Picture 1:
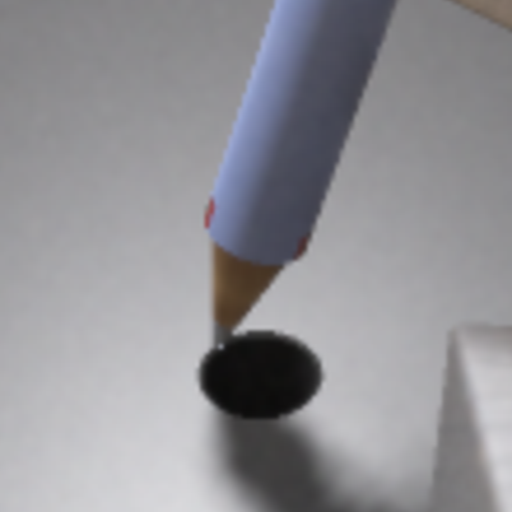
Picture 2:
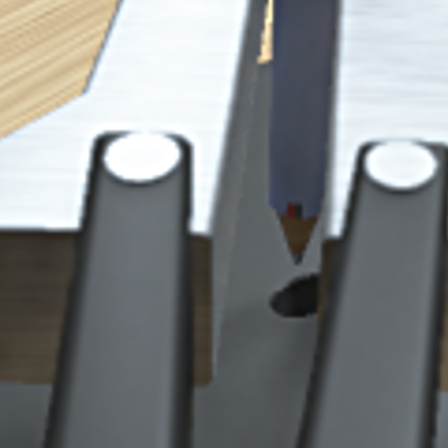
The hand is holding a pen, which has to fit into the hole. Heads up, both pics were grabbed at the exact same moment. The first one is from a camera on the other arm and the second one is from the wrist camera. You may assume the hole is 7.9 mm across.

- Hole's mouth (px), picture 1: (260, 374)
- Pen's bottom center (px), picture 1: (216, 345)
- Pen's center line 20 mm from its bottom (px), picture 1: (300, 103)
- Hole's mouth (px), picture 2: (306, 294)
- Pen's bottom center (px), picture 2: (297, 263)
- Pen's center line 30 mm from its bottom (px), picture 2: (304, 44)
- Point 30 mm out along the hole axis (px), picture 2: (251, 49)
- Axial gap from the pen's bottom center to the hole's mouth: 2.3 mm
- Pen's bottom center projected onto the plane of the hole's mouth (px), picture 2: (301, 281)
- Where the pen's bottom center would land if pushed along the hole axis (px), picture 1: (216, 369)
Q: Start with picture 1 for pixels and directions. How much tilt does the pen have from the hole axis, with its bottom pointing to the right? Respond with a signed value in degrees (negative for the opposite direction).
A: -16.6
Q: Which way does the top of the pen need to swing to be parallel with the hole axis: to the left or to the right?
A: Left
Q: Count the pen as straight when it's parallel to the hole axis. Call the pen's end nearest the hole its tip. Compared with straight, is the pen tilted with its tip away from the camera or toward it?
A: It's tilted with its tip toward the camera.
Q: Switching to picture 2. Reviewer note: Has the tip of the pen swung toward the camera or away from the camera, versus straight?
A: The tip has swung 14.3° away from the camera.
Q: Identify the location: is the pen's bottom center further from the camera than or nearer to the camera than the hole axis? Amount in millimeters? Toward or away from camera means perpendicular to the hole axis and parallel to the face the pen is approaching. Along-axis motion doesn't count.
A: Further, 3.0 mm
